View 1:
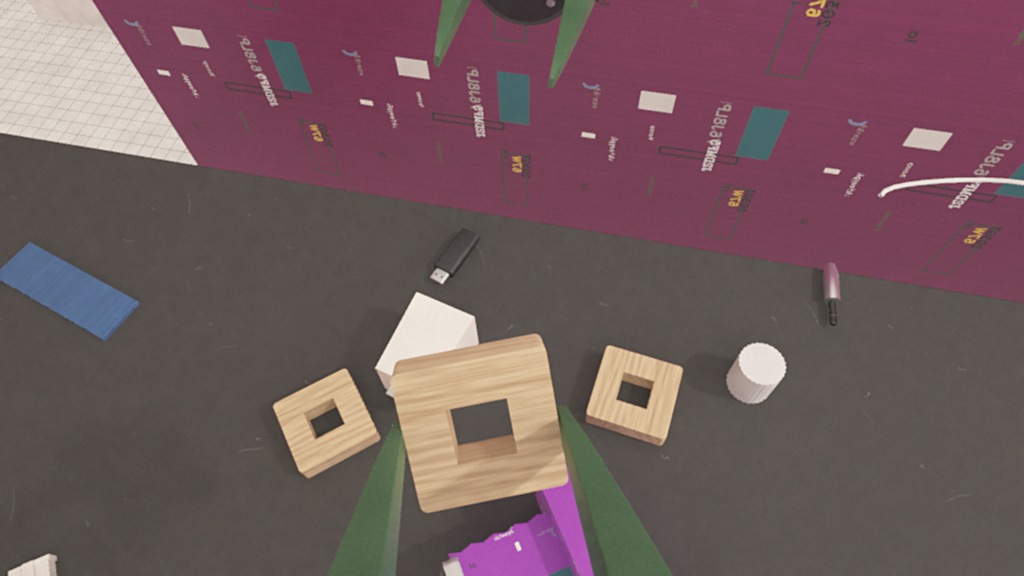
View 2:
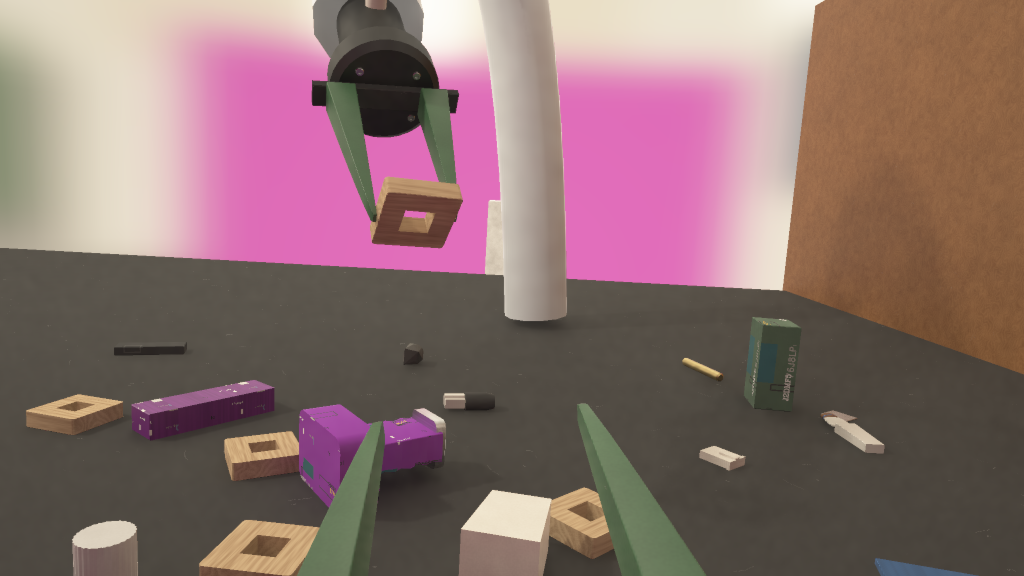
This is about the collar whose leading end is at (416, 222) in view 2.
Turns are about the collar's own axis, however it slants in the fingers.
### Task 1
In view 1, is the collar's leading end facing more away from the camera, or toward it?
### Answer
away
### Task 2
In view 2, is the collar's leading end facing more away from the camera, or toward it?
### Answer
toward
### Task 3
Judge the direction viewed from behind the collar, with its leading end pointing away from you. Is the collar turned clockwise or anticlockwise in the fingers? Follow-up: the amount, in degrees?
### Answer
anticlockwise, 7°
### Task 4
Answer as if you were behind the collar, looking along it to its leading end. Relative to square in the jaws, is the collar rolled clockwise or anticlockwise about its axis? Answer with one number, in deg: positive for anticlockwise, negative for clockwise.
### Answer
7
